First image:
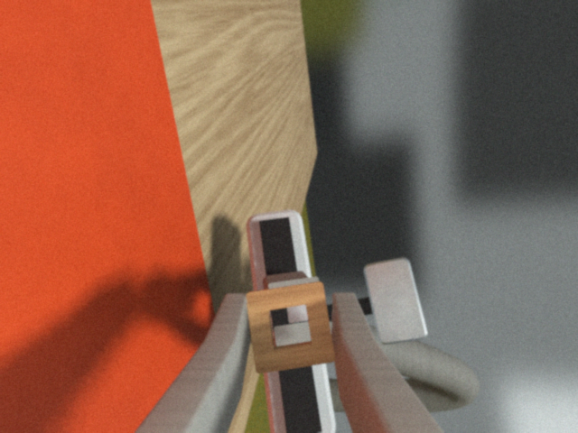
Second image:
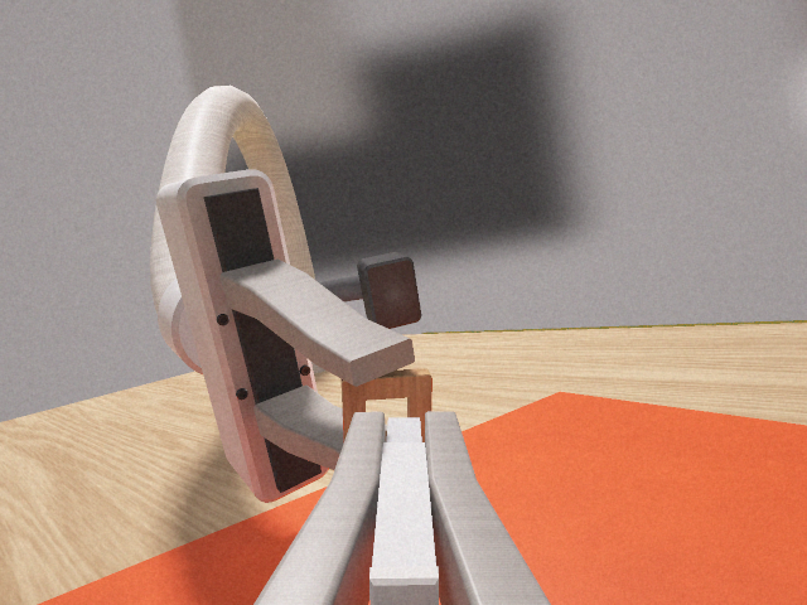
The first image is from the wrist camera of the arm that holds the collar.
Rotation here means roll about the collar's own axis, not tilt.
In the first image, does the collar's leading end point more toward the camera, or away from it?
Away

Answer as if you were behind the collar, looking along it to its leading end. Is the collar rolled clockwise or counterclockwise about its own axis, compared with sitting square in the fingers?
Counterclockwise

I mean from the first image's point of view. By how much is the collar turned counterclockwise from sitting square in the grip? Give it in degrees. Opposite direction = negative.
8

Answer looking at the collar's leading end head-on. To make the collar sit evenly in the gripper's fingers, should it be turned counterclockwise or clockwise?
Counterclockwise

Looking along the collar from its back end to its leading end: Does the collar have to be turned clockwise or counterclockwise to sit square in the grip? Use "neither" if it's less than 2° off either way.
Clockwise
